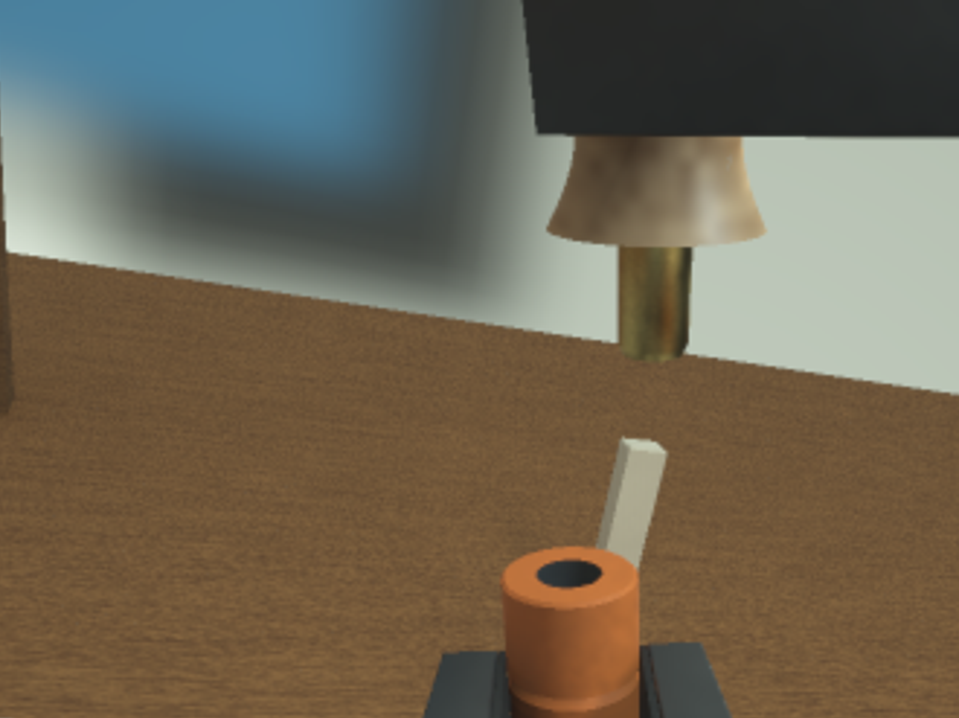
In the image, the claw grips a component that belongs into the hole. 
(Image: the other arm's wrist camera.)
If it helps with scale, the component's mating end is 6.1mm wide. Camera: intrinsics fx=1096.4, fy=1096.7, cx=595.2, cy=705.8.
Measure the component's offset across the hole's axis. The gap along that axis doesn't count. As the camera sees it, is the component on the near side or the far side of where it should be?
the near side

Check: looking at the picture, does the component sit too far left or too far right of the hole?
Too far right

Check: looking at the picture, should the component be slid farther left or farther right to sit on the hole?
Farther left

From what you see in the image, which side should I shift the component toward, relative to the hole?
The left
